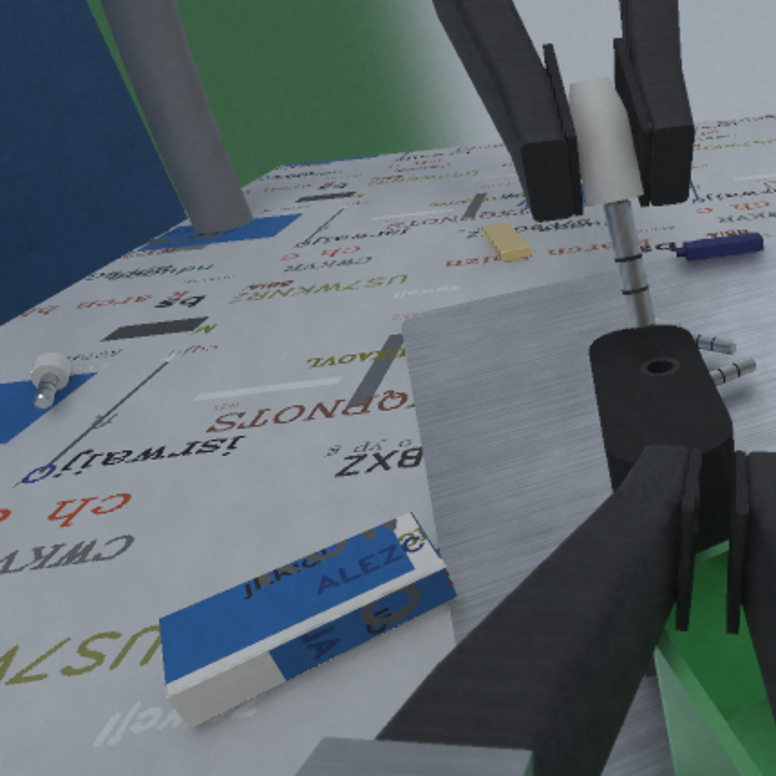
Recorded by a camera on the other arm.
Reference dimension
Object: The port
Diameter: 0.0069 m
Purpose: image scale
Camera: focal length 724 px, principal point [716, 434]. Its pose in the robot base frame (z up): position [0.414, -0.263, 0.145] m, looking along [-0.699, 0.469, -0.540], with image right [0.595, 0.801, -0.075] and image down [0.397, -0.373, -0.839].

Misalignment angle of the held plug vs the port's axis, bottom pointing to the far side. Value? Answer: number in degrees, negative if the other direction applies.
-10

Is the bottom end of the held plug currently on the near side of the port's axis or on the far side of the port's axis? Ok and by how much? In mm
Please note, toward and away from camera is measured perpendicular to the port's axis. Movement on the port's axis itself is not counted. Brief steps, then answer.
Bottom at [643, 327], port at [660, 367]
Gap along the axis ≈ 10.8 mm
Pushed straight in, it lands at [649, 367]
Its miss has a component of 0.9 px to the far side
Scale that way ≈ 1.83 px/mm
Offset = 0.9 / 1.83 = 0.5 mm
=> 0.5 mm to the far side

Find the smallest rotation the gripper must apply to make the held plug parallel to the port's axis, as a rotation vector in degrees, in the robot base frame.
[1, 11, 0]

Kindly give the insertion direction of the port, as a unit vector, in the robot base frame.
[0.00, 0.00, -1.00]

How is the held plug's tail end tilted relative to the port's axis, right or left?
Left
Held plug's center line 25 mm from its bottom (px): [620, 221]
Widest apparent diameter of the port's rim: 28 px
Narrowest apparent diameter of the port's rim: 12 px
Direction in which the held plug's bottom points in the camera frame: [0.17, 0.91, 0.39]
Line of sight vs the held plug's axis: 76°
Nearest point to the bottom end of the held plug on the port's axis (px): [654, 327]
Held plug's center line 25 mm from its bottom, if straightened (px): [629, 224]
